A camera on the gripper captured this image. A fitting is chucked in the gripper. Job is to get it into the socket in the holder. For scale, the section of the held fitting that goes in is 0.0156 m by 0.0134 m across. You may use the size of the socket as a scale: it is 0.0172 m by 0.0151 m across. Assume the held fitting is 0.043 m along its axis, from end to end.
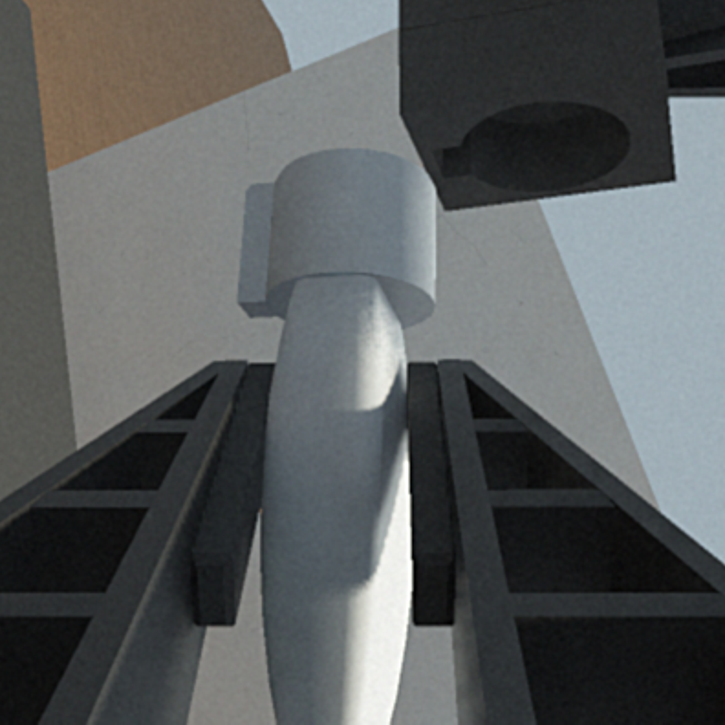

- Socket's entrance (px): (544, 149)
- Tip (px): (354, 185)
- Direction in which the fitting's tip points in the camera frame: [0.03, -0.92, 0.40]
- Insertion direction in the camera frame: [0.00, -0.90, 0.44]
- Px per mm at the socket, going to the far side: 6.0

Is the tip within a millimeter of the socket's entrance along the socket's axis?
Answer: No
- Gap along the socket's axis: 0.63 cm
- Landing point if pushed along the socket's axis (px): (355, 122)
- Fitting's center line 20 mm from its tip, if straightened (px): (352, 416)

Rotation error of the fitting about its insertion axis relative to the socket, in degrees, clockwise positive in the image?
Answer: +4

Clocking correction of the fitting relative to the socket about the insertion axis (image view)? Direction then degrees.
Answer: CCW 4 deg

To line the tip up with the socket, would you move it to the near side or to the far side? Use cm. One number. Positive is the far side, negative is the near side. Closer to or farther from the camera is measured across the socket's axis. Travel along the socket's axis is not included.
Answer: 0.56

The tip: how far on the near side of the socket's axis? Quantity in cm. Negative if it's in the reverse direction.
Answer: 0.56

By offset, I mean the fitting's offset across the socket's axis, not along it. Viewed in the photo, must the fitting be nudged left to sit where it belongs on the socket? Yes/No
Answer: No

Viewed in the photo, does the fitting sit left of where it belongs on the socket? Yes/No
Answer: Yes

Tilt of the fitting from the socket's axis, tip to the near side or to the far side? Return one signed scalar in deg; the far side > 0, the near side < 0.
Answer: -3

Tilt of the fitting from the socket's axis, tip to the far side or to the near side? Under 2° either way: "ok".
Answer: Near side

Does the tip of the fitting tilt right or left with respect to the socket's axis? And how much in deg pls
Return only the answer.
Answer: 2° right

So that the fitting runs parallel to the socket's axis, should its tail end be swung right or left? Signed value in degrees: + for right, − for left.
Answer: 2
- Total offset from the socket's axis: 1.72 cm
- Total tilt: 3°
